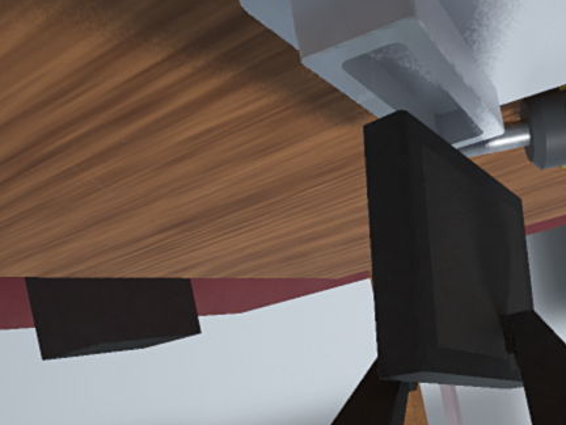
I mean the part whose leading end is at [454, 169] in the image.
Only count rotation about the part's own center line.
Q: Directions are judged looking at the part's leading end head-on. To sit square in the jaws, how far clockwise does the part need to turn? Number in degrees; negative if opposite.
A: -23
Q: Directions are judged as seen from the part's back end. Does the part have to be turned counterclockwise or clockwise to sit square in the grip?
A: clockwise
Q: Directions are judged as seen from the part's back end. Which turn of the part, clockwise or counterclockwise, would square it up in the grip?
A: clockwise
